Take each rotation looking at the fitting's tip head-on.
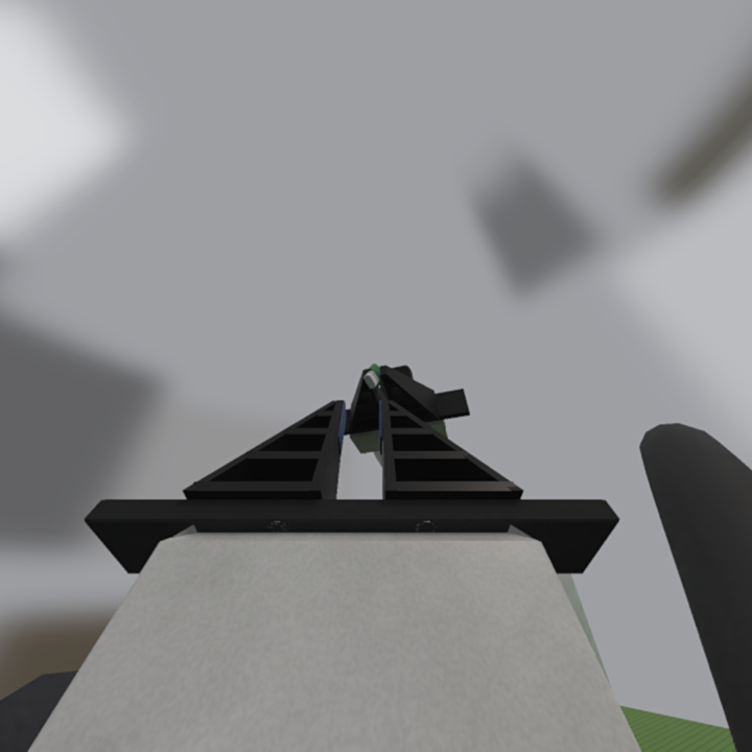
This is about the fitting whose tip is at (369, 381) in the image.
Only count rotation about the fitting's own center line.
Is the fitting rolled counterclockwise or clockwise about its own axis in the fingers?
Counterclockwise
